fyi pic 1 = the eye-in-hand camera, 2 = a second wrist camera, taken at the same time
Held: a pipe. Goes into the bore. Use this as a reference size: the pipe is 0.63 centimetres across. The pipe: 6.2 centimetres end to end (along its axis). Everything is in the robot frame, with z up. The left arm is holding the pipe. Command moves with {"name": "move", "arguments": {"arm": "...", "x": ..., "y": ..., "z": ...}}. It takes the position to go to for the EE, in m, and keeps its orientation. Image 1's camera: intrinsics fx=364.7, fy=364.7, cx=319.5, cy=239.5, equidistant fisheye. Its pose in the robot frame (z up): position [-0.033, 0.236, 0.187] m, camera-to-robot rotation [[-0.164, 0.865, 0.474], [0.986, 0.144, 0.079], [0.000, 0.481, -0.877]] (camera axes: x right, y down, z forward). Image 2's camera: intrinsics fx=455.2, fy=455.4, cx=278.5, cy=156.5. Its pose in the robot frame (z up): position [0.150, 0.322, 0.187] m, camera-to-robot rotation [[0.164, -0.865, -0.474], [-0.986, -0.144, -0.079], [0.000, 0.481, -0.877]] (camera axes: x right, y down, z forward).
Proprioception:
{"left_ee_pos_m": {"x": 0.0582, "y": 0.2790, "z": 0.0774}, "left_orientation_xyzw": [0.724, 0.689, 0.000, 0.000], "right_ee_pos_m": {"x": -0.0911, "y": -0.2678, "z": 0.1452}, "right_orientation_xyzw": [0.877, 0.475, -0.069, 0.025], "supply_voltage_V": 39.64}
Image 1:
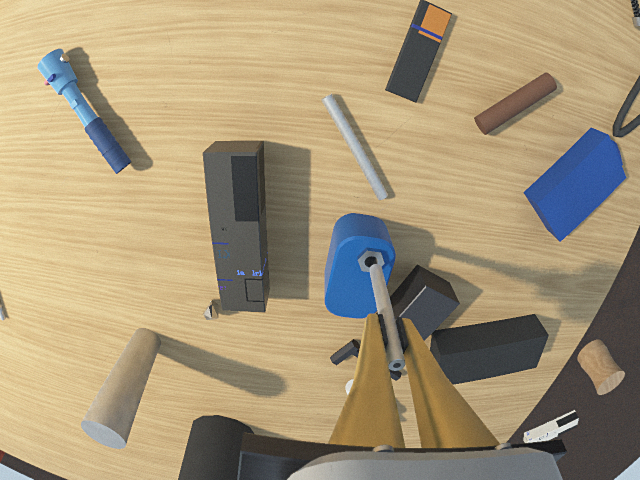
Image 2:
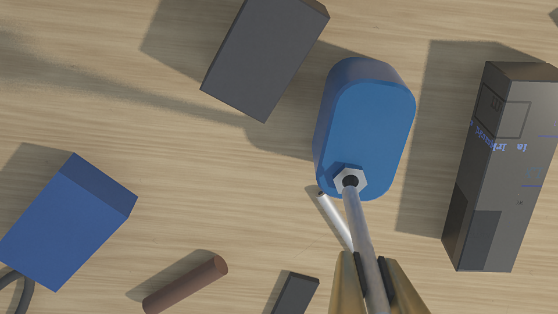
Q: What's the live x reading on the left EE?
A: 0.0582 m
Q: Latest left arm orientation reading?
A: [0.724, 0.689, 0.000, 0.000]
